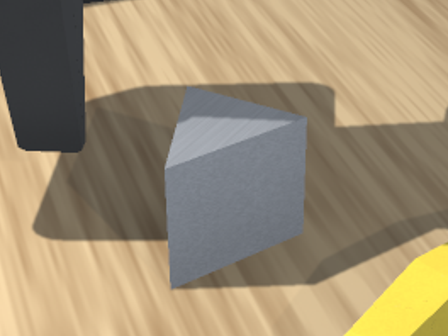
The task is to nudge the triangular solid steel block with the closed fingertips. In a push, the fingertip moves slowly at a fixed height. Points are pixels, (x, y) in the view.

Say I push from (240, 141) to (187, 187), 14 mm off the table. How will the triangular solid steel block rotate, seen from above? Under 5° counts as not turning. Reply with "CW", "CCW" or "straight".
CCW
